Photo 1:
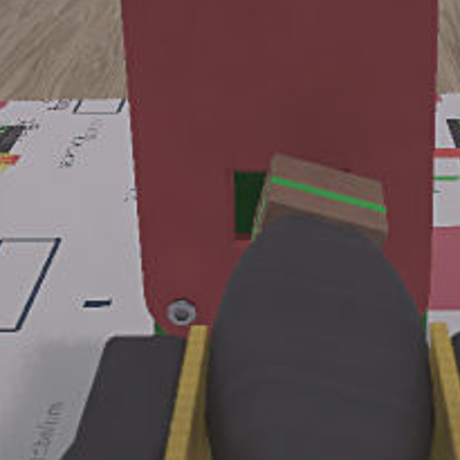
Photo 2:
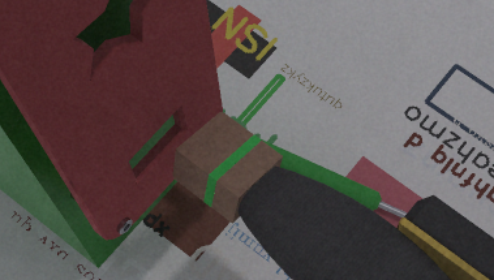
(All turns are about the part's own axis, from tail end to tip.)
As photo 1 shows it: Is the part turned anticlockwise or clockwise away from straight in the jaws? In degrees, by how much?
clockwise, 17 degrees
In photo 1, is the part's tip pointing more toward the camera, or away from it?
away
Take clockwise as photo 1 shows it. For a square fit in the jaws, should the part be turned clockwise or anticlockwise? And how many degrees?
anticlockwise, 17 degrees
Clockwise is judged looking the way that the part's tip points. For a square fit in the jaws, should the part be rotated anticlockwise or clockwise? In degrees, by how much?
anticlockwise, 17 degrees
